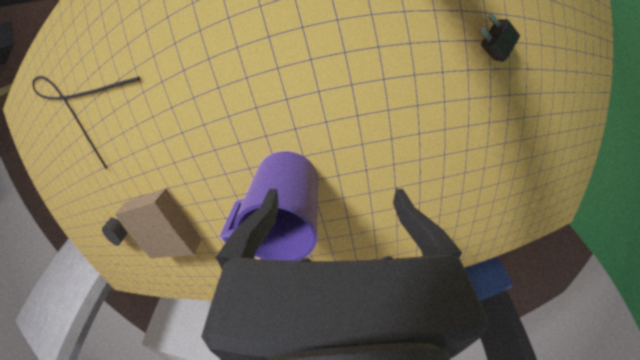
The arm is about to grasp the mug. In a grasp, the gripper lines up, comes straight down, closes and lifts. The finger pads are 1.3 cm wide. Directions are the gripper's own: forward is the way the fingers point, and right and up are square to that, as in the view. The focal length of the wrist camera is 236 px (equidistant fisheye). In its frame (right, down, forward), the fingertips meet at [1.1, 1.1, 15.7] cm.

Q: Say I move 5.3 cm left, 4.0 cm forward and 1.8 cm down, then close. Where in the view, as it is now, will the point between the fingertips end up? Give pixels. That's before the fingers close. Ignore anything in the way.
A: [272, 186]

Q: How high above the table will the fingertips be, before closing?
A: 6.4 cm

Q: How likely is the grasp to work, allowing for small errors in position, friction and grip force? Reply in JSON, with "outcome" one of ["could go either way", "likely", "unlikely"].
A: {"outcome": "unlikely"}

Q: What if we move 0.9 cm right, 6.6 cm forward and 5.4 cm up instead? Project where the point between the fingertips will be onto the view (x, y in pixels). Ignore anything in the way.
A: [345, 95]

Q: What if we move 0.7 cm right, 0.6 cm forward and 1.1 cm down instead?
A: [346, 203]

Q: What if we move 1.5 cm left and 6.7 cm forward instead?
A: [316, 153]

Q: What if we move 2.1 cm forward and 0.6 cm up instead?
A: [335, 173]

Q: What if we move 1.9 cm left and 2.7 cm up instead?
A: [306, 160]

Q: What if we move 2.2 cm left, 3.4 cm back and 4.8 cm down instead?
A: [305, 279]

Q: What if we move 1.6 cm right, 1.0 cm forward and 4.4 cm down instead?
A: [353, 232]

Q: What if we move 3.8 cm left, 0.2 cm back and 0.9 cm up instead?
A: [278, 186]
